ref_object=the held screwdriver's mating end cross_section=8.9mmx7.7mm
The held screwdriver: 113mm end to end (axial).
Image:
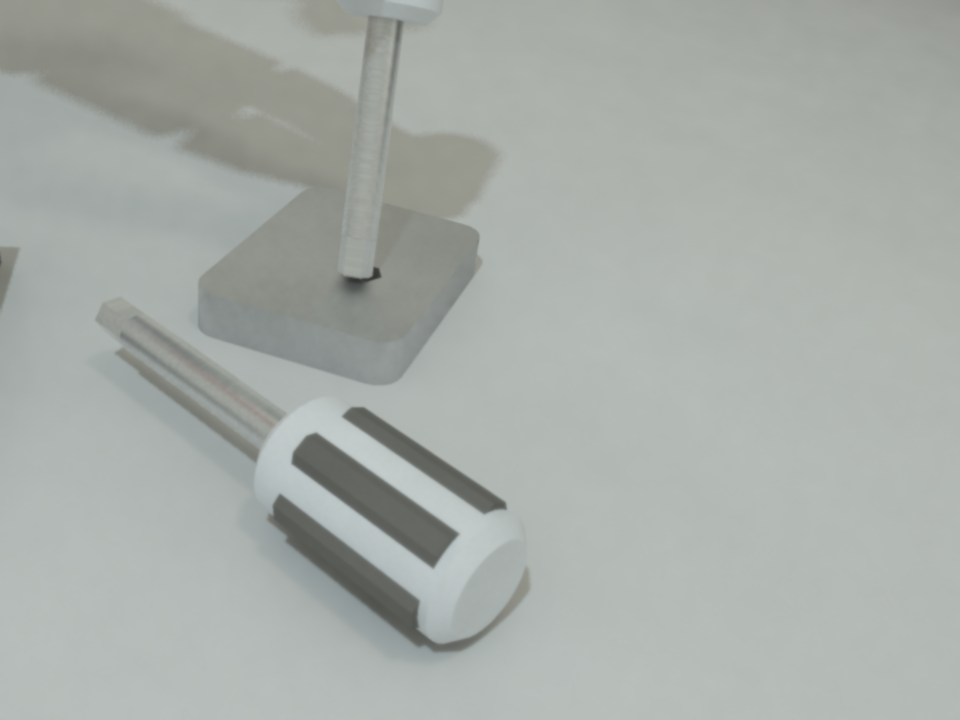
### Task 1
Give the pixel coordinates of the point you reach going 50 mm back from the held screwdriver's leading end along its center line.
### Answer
(379, 72)

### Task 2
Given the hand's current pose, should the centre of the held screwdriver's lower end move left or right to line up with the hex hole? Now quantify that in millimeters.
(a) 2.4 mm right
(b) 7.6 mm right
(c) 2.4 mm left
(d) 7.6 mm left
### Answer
a

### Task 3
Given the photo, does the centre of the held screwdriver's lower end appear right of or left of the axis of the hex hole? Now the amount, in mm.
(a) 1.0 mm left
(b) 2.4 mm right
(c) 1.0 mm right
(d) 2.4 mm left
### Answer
d

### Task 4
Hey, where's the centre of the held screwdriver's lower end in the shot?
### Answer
(354, 275)

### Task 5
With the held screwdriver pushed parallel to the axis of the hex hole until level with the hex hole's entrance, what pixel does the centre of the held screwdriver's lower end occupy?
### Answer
(354, 279)

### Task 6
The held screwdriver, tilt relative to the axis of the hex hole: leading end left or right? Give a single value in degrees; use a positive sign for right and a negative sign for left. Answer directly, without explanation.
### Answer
-1.9

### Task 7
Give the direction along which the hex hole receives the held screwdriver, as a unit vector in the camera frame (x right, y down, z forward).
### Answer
[-0.14, 0.83, 0.54]

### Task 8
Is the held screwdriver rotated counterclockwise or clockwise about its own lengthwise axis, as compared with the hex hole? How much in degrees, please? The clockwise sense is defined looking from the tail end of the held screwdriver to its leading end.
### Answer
Counterclockwise, 10.9 degrees

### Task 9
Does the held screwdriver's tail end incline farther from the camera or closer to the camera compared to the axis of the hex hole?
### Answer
Farther

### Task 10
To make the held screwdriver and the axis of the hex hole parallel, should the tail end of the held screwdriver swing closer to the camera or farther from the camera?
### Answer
Closer

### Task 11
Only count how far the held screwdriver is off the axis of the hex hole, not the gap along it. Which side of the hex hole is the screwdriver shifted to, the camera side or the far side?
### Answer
The camera side, 4.3 mm.

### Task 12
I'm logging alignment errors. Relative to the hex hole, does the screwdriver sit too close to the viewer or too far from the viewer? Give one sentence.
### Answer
It sits too close to the viewer.

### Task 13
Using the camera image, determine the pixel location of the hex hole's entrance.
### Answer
(364, 272)

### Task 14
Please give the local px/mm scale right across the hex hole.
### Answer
3.9

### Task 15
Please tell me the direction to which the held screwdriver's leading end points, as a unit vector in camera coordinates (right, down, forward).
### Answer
[-0.15, 0.96, 0.22]
